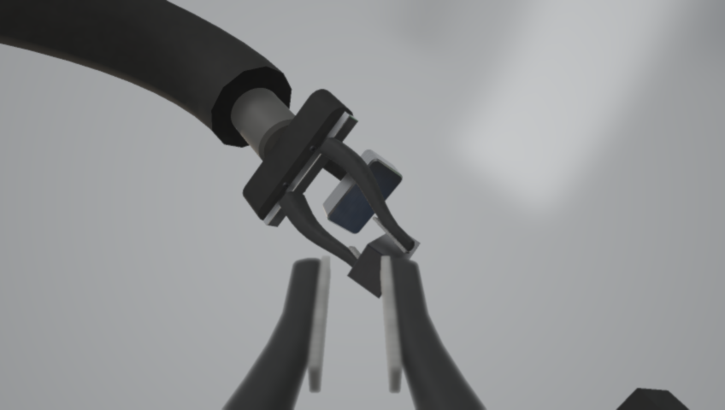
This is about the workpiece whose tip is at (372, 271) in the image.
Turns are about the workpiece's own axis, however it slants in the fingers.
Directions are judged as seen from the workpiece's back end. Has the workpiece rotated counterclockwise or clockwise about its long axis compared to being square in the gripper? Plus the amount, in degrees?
clockwise, 7°

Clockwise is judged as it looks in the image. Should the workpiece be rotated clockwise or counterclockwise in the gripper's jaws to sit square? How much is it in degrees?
clockwise, 7°

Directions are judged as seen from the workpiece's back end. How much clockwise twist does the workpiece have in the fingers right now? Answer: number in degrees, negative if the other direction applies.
7
